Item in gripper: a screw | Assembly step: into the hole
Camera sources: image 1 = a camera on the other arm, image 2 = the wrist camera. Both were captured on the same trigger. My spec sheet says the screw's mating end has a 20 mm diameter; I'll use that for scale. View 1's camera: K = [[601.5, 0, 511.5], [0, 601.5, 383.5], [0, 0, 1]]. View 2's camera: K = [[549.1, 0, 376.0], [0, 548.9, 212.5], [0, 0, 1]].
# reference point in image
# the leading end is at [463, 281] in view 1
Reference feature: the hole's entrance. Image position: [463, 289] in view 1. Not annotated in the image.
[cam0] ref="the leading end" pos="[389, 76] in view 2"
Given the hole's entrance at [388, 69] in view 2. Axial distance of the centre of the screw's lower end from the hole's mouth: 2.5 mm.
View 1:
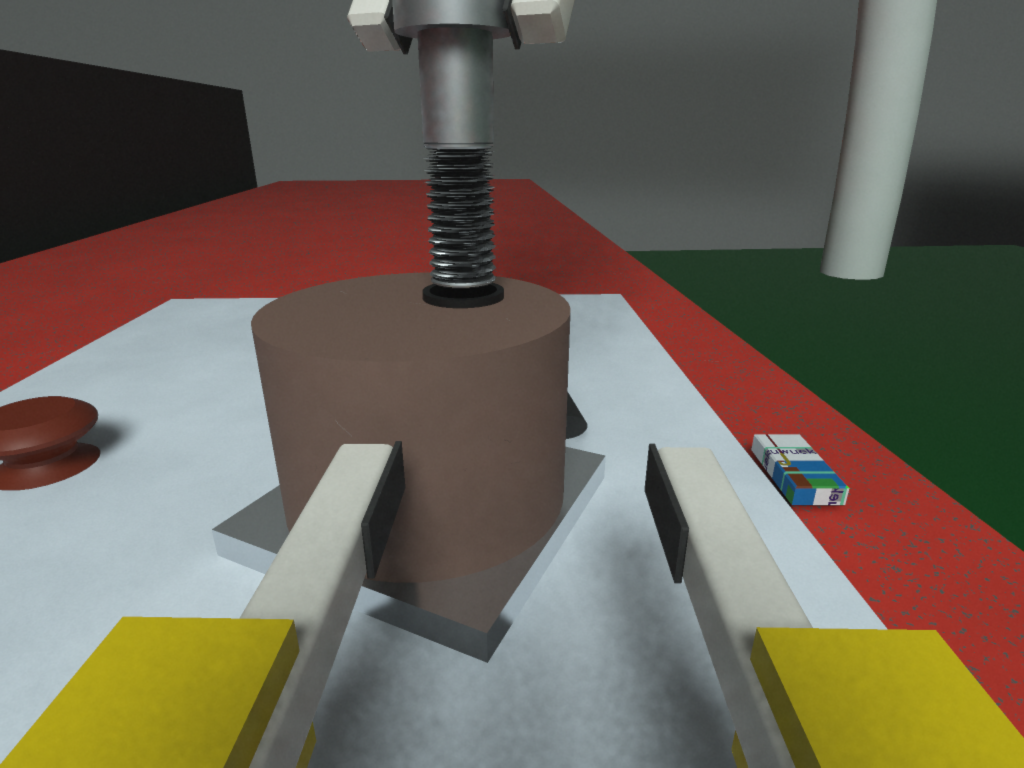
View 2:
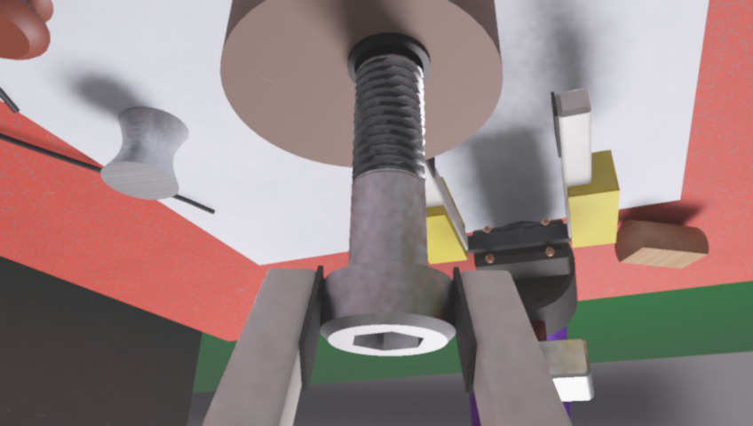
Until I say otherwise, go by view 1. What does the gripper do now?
It's lined up and straight, so push it straight in.
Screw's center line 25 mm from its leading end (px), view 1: [460, 194]
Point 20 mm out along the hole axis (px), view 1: [461, 221]
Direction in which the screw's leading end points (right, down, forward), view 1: [0.00, 0.92, 0.39]
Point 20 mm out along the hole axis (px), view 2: [388, 124]
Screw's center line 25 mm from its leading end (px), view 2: [388, 146]
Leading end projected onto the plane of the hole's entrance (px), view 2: [389, 69]
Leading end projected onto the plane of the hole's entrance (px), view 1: [463, 289]
